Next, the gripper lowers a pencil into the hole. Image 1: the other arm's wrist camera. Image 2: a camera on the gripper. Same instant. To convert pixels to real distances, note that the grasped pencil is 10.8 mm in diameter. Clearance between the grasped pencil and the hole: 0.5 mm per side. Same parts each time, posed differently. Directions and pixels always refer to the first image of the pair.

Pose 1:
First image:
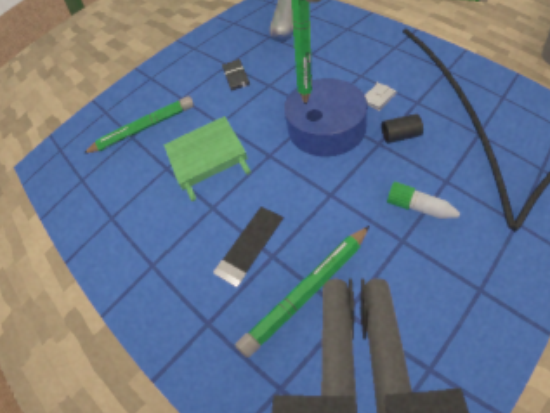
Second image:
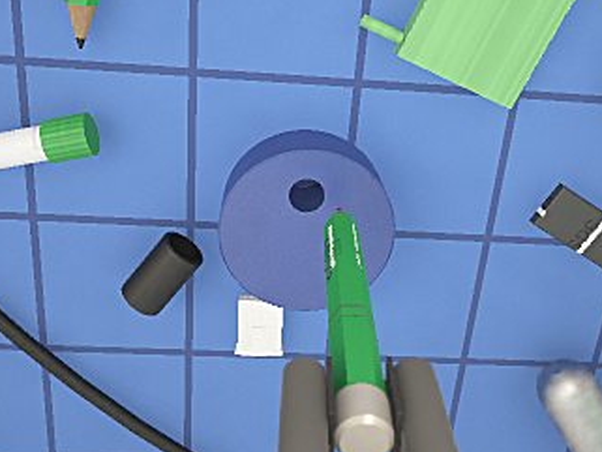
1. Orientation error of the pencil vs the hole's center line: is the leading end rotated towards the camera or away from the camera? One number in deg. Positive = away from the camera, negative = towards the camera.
2.3

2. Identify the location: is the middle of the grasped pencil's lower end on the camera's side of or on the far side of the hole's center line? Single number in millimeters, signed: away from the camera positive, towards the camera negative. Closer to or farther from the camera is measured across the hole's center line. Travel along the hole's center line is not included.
10.3

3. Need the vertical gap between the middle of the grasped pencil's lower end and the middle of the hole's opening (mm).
1.7 mm

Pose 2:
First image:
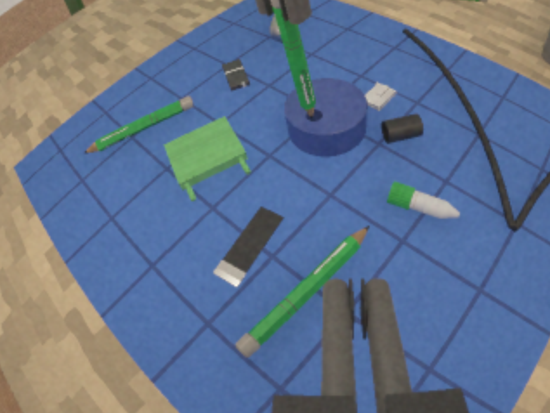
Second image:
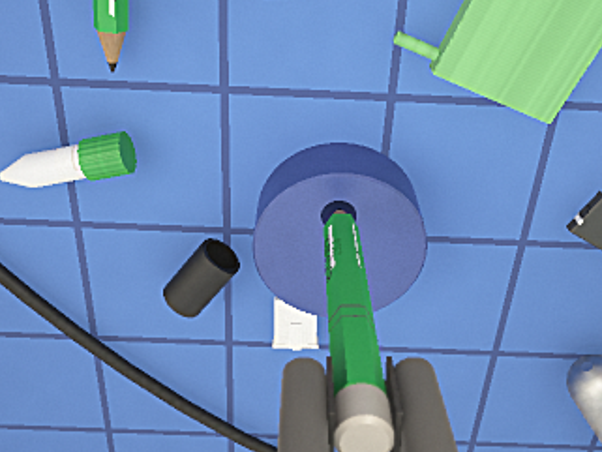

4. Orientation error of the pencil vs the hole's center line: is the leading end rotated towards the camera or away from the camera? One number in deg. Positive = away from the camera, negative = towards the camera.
5.9

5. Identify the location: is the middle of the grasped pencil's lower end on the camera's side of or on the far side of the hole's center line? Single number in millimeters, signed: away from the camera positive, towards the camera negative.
-1.9

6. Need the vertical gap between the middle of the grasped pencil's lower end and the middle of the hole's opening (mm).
0.2 mm

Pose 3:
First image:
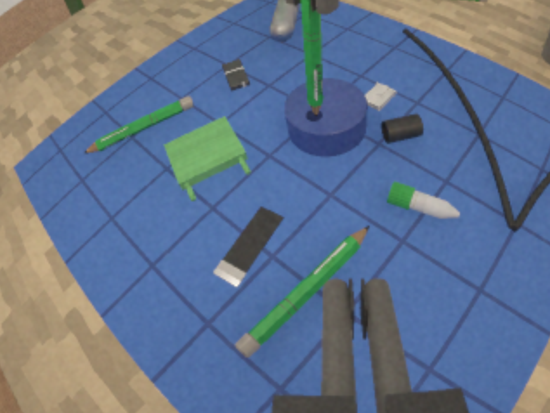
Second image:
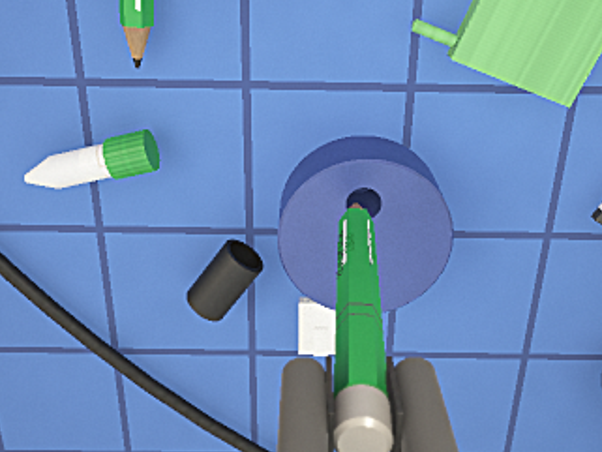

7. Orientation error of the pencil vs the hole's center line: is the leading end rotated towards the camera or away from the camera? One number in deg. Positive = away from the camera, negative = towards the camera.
3.1

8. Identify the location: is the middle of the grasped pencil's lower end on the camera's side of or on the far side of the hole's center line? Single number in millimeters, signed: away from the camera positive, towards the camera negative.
-2.6

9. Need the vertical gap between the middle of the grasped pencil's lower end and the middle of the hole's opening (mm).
1.7 mm
